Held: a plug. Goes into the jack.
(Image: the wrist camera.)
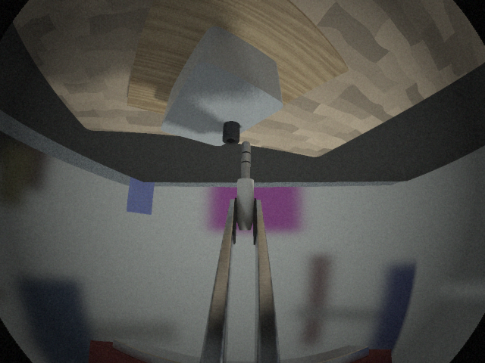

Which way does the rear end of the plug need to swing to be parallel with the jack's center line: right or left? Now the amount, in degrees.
0°
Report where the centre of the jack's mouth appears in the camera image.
(230, 140)
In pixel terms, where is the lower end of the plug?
(246, 142)
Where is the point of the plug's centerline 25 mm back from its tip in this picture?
(245, 173)
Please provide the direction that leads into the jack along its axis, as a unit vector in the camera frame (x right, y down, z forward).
[0.02, -0.97, 0.24]
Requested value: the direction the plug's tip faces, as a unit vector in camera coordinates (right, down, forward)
[0.02, -0.96, 0.29]
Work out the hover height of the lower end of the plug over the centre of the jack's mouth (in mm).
1.3
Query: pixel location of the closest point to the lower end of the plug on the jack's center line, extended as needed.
(230, 142)
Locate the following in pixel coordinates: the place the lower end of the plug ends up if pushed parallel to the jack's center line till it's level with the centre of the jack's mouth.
(246, 141)
